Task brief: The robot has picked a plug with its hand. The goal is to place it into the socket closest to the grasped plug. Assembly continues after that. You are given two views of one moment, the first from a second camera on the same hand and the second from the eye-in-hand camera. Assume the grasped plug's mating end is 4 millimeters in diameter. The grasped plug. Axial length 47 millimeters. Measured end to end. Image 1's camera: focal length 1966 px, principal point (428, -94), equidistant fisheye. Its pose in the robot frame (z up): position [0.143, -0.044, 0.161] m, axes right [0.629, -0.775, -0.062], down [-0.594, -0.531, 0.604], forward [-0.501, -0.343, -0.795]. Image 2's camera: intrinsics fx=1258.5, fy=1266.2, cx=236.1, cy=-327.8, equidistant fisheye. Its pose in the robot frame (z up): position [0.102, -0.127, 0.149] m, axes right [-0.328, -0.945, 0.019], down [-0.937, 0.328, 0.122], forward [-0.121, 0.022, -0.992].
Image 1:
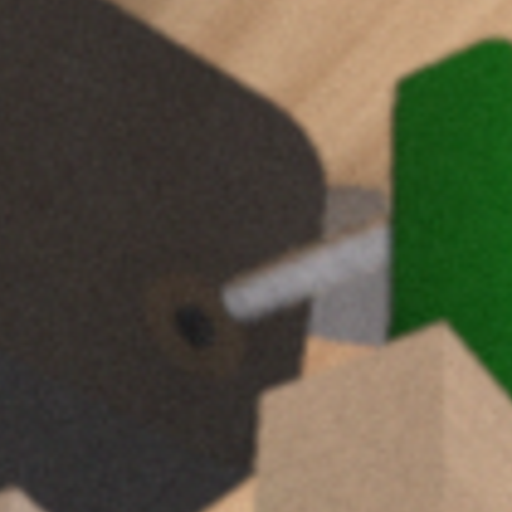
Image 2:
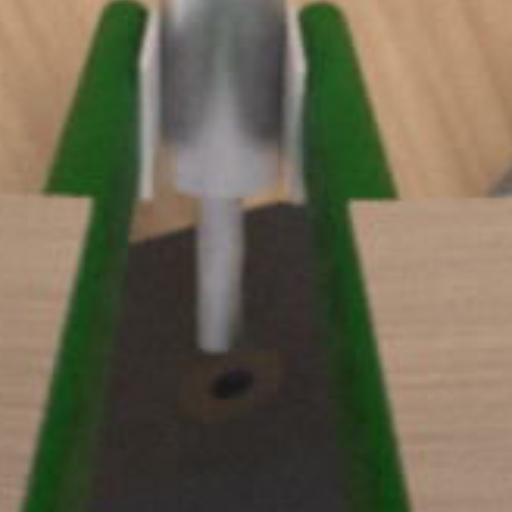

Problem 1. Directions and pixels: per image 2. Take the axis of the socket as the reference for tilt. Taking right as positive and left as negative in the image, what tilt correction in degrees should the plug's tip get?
21°
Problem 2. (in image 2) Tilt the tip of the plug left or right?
Right
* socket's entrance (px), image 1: (194, 326)
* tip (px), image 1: (231, 303)
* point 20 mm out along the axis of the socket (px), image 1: (336, 206)
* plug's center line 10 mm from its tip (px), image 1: (333, 260)
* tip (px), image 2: (218, 345)
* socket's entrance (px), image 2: (232, 383)
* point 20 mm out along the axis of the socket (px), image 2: (154, 216)
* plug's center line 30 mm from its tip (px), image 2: (222, 40)
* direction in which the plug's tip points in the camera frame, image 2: [-0.02, 1.00, 0.04]
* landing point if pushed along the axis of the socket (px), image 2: (237, 384)
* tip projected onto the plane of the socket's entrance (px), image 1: (198, 331)
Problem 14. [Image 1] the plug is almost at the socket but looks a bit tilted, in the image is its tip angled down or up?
its tip is angled up.
